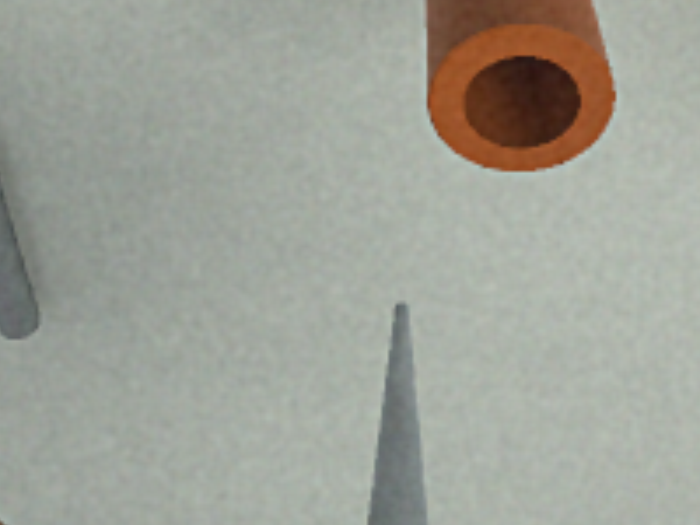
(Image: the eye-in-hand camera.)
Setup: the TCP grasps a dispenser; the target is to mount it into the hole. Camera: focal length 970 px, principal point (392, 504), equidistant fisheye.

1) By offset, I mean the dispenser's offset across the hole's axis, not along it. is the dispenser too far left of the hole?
yes

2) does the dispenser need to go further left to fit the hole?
no

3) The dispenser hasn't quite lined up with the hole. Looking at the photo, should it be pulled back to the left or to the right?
It should be pulled back to the right.

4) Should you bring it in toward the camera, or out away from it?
In toward the camera

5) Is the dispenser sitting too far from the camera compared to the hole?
Yes
